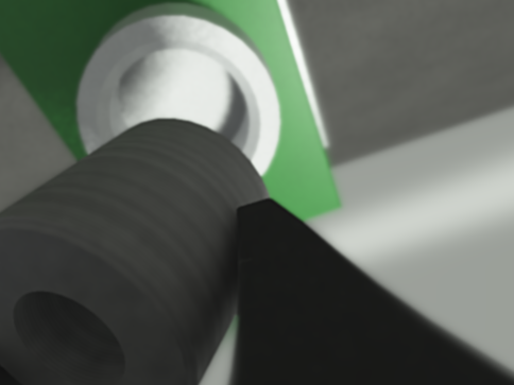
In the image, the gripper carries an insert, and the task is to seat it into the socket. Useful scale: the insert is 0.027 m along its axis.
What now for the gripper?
Swing the insert's tail end 21 degrees right and 2 degrees away from the camera, pivoting on its leading end. Move the insert 2.0 mm left and 1.9 mm away from the camera. Then push it straight in.
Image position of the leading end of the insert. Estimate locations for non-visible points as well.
[183, 213]
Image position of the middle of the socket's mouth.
[179, 129]
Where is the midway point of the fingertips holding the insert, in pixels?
[132, 271]
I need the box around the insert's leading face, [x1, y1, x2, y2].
[100, 118, 274, 290]
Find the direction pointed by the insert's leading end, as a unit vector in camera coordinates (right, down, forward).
[0.33, -0.59, 0.74]
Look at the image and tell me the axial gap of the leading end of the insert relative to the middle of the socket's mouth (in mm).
30.6 mm
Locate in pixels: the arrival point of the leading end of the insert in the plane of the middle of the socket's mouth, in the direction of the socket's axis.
[191, 120]
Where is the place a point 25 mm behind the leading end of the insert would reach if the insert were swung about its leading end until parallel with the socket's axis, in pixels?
[171, 354]
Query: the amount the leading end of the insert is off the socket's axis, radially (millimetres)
2.8 mm
